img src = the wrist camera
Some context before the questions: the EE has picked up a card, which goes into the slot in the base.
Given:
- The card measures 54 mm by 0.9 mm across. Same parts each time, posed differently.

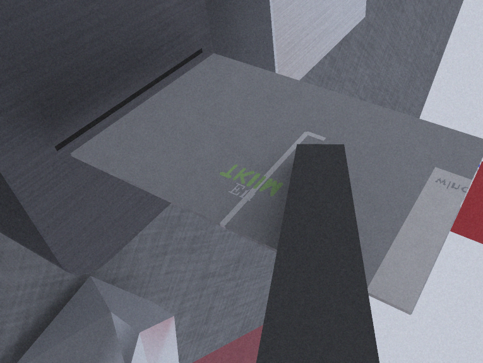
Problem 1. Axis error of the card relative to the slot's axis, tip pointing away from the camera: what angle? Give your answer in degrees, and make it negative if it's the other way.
0
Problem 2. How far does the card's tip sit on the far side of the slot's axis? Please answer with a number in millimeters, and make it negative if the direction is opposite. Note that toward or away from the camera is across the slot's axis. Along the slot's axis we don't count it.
0.0
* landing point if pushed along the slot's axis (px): [138, 93]
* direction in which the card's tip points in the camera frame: [-0.88, -0.35, 0.33]

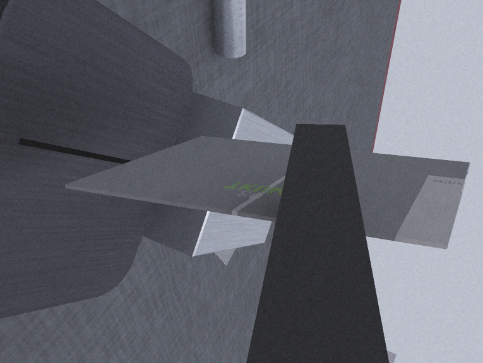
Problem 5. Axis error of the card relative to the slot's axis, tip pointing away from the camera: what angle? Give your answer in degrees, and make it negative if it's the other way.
7
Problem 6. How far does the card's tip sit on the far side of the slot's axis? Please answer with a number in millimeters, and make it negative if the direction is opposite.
3.3
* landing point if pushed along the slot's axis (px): [115, 146]
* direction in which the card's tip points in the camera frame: [-0.94, -0.12, 0.33]

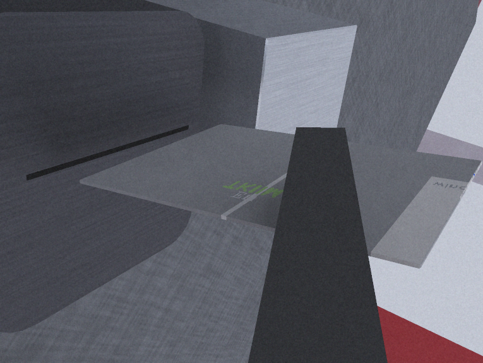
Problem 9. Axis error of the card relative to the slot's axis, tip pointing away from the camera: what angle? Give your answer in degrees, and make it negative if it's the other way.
7
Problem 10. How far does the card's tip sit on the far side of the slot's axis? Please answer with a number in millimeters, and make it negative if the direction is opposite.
7.9
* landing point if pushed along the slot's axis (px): [145, 142]
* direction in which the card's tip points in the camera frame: [-0.89, -0.16, 0.44]

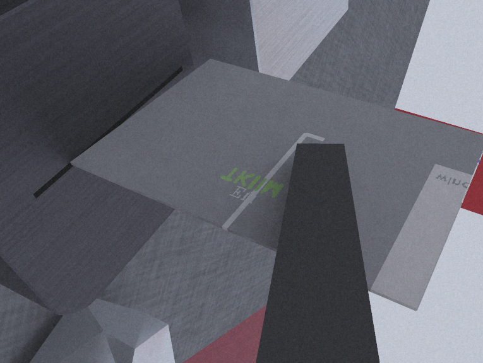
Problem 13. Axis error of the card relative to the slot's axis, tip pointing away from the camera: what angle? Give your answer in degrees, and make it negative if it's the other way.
4
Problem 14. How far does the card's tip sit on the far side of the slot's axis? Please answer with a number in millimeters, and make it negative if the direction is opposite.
7.3
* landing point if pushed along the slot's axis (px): [145, 103]
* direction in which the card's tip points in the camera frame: [-0.89, -0.31, 0.34]

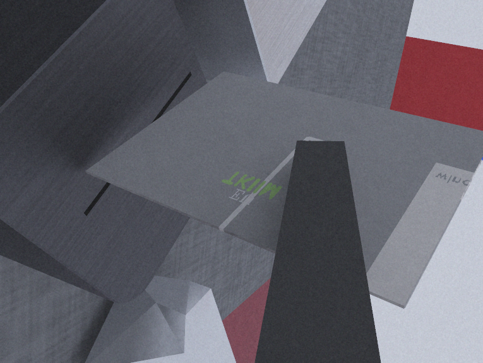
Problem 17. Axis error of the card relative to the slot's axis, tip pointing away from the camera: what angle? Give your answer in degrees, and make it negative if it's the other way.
10
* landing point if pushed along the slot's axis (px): [149, 112]
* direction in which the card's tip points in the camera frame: [-0.85, -0.28, 0.44]

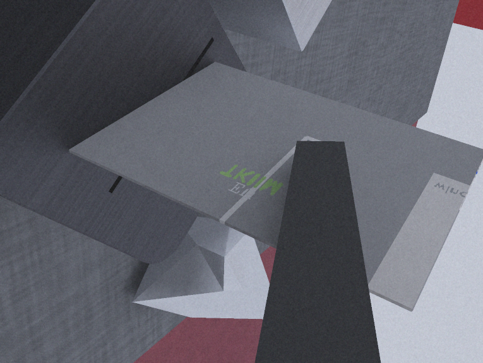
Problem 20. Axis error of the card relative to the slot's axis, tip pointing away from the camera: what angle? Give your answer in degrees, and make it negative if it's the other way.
0
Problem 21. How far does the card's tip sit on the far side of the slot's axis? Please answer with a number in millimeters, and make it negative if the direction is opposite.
-6.3
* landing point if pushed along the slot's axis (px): [151, 100]
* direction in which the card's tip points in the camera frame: [-0.88, -0.35, 0.33]

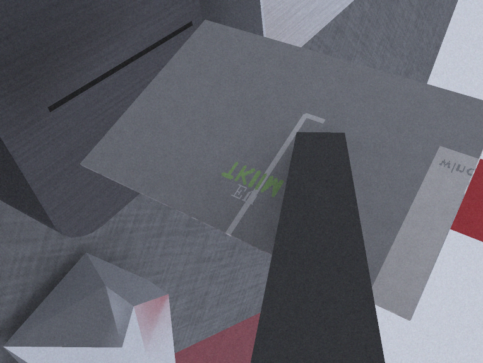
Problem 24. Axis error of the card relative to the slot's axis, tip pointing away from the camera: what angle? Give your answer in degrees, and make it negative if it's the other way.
0
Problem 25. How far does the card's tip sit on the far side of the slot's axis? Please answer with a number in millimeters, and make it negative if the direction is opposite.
-5.1
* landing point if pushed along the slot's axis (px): [110, 72]
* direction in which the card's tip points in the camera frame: [-0.88, -0.35, 0.33]

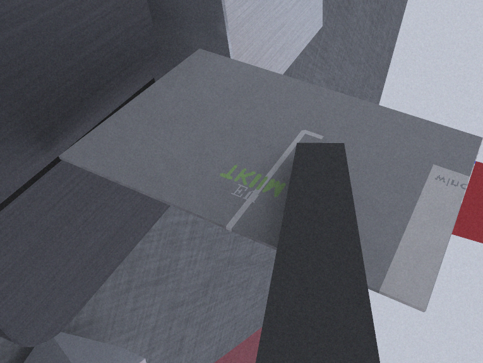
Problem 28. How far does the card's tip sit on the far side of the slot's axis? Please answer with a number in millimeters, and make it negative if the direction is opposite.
10.0
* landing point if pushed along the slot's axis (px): [128, 92]
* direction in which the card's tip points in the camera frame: [-0.91, -0.34, 0.25]
